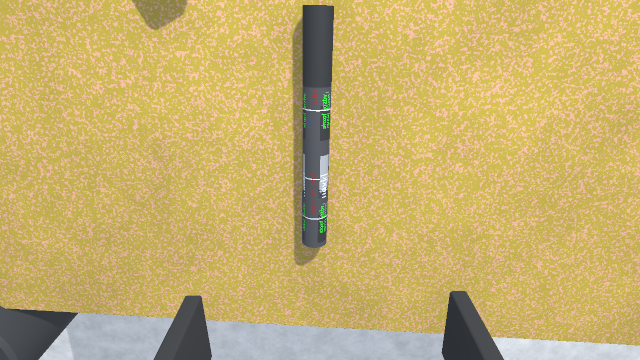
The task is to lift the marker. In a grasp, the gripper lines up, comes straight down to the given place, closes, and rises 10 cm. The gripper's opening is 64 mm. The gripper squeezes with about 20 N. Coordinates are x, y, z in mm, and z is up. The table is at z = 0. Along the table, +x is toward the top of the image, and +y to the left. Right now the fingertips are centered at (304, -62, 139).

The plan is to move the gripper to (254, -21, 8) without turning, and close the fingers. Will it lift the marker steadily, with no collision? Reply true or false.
false

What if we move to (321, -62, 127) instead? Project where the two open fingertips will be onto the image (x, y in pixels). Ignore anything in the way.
(213, 247) and (438, 243)
